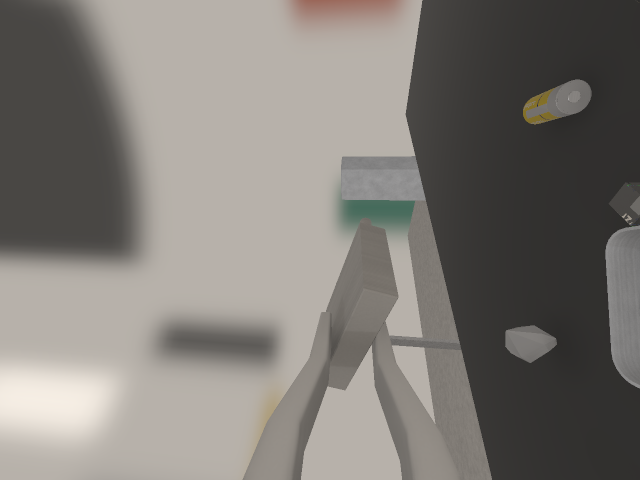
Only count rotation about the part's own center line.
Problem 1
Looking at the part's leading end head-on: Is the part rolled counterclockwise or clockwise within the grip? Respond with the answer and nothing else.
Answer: counterclockwise
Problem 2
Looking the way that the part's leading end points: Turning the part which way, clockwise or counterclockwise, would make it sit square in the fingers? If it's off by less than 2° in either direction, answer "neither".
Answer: counterclockwise
